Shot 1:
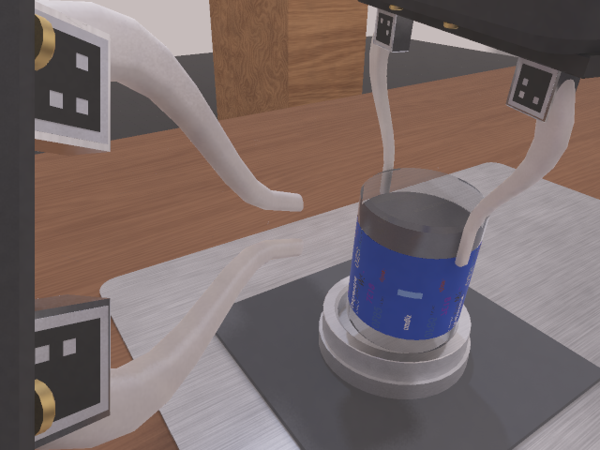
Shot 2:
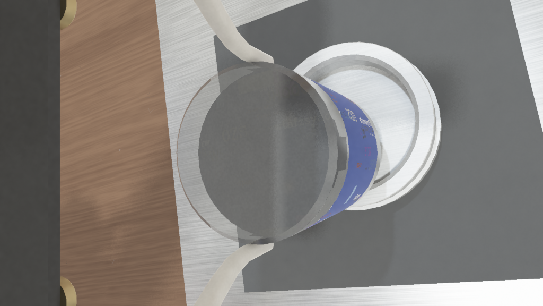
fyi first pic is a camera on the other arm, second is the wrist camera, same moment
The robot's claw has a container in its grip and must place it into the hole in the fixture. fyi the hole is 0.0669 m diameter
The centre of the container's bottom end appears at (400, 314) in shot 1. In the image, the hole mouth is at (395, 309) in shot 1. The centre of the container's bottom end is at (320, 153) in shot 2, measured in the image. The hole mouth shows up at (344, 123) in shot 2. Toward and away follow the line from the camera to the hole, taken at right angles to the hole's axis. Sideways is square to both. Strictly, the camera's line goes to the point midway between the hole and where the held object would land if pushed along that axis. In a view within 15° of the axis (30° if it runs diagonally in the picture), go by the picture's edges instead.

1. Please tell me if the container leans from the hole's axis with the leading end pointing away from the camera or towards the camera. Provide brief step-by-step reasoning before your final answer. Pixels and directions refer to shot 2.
If it were straight, the container would be seen about 19° from end-on
It's seen about 18° from end-on
Its rear end leans 19 - 18 = 1° towards the camera, so its leading end points away from the camera
=> away

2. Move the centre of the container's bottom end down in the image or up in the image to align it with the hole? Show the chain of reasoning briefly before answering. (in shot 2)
Leading end at (320, 153), hole at (344, 123)
Gap along the axis ≈ 11.1 mm
Pushed straight in, it lands at (327, 154)
Its miss has a component of 35.2 px down in the image
Scale that way ≈ 1.98 px/mm
Offset = 35.2 / 1.98 = 17.8 mm
=> up

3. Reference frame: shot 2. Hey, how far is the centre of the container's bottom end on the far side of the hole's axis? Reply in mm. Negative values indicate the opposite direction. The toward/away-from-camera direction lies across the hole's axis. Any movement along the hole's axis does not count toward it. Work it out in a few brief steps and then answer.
Shot 2: leading end at (320, 153), hole at (344, 123)
Shot 1: leading end at (400, 314), hole at (395, 309)
Let g be the gap along the axis, d the offset away from shot 2's camera, and s the offset downward in shot 2
s ≈ 17.8 mm
In shot 2 it looks 2.9 mm out along the axis: 0.3 g + 0.94 d - 0.14 s = 2.9
In shot 1 it looks -2.1 mm out along the axis: 0.79 g - 0.16 d - 0.59 s = -2.1
Solving: g = 11.1 mm, d = 2.2 mm
=> 2.2

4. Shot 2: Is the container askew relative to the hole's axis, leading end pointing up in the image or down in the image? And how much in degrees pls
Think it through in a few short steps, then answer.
Leading end at (320, 153)
50 mm back along its center line: (277, 153)
If it were straight, that would be at (277, 142)
The difference has a component of 9.8 px down in the image
At about 2.7 px/mm, that's 9.8 / 2.7 = 3.6 mm
Its rear end leans asin(3.6 / 50) = 4° that way, so its leading end points up in the image
=> up, 4°
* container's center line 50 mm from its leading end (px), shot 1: (415, 237)
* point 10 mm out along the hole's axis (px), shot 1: (397, 295)
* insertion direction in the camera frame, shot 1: [-0.01, 0.88, 0.48]
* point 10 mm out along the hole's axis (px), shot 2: (339, 120)
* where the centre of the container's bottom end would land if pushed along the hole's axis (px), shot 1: (397, 330)
